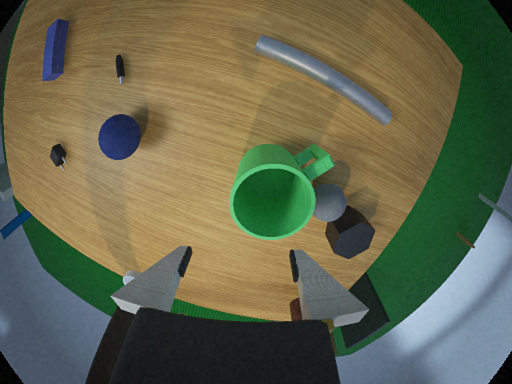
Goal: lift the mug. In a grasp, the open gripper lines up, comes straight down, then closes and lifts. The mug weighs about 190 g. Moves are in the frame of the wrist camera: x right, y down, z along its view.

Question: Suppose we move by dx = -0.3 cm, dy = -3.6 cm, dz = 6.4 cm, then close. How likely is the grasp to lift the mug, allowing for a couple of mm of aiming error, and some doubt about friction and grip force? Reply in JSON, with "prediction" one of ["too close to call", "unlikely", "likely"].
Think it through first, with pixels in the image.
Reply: Open fingertips: [209, 193] and [275, 194]
Their height above the table: 5.8 cm
Way in: clear.
The fingers overlap it by 2.4 cm from their tips.
Width at the pads: 0.3 cm
Once gripped, the pads press on it head-on.
Weight: about 190 g
Center of mass: [274, 180], 4.0 cm horizontally from the middle of where it's gripped
The pads can hold that.
Answer: {"prediction": "likely"}

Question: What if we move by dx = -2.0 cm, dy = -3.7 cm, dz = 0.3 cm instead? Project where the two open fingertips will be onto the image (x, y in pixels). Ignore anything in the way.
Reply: [164, 192] and [257, 194]

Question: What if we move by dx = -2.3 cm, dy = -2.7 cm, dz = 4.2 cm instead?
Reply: [182, 203] and [253, 205]

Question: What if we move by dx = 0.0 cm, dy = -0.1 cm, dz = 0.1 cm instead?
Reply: [192, 247] and [289, 250]

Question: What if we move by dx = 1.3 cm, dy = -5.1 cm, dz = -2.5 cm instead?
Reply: [198, 164] and [324, 166]
